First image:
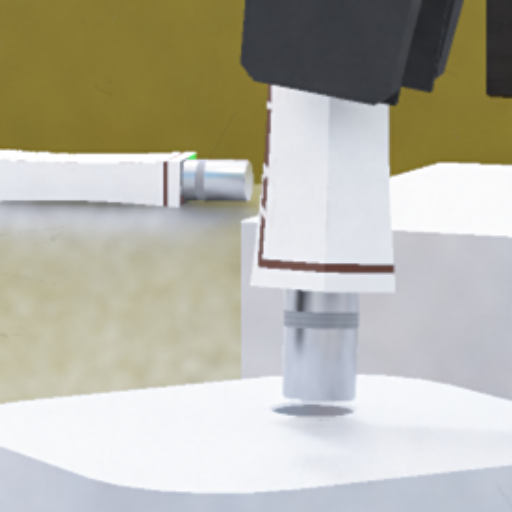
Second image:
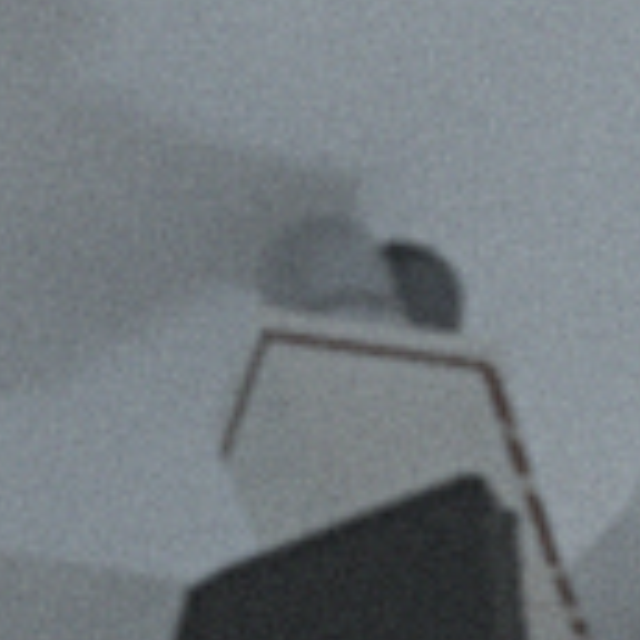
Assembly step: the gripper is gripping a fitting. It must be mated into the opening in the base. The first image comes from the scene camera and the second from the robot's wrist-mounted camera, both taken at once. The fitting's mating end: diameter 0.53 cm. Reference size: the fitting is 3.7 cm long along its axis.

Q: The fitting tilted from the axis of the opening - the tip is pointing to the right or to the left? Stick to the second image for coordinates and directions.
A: Left

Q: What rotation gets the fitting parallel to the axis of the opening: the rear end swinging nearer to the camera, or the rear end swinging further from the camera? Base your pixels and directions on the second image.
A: Nearer

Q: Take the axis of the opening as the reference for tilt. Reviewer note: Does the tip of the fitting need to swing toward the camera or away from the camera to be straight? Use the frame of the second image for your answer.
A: The tip needs to swing 7° away from the camera.

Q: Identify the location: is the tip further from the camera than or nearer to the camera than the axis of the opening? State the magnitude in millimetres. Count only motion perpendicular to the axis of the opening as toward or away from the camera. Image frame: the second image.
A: Nearer, 4 mm

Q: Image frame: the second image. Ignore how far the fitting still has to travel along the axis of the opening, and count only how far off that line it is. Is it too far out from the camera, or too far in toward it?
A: Too far in toward the camera, 4 mm.
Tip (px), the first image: [318, 399]
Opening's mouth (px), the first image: [313, 408]
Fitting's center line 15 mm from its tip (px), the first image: [324, 193]
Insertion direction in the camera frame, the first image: [0.02, 0.99, 0.13]
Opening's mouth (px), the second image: [390, 308]
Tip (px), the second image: [320, 268]
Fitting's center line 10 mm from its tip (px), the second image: [368, 418]
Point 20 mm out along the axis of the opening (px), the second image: [473, 583]
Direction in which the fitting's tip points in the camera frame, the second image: [-0.21, -0.45, 0.87]
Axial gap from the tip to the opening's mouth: 2 mm
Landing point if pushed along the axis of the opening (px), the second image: [315, 251]
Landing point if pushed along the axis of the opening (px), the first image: [318, 419]
